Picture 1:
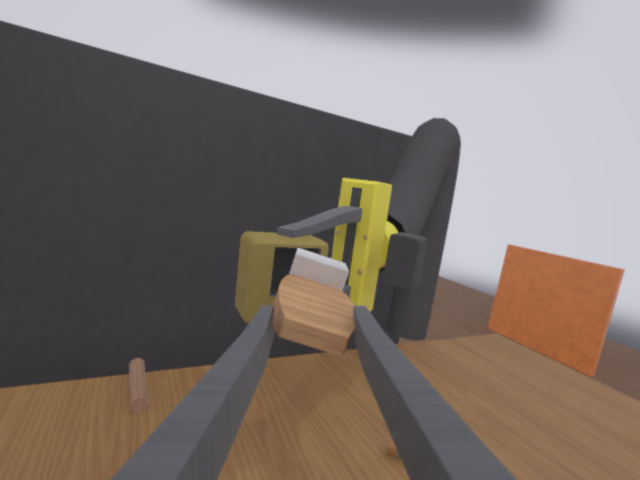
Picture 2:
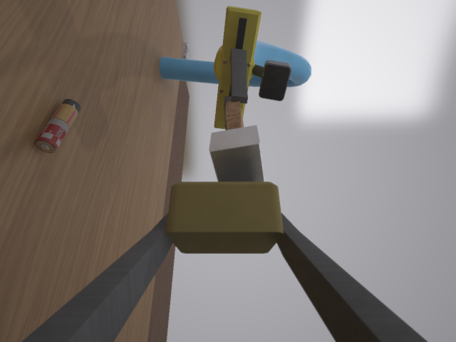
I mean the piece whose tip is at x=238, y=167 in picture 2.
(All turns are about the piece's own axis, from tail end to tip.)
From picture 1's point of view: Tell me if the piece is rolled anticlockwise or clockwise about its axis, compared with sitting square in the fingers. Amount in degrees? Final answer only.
18° clockwise

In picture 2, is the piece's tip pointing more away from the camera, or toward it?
toward

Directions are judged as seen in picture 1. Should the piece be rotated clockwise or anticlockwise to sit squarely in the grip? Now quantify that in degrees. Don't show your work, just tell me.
18° anticlockwise
